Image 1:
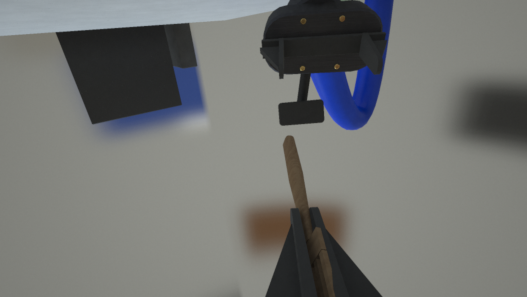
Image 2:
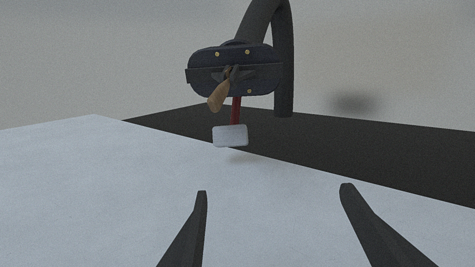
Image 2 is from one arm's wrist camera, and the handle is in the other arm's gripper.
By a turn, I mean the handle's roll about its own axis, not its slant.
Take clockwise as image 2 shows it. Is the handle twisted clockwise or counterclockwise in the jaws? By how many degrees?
counterclockwise, 19°

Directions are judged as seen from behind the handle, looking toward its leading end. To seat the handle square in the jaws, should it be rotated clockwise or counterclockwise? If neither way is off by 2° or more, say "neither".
counterclockwise
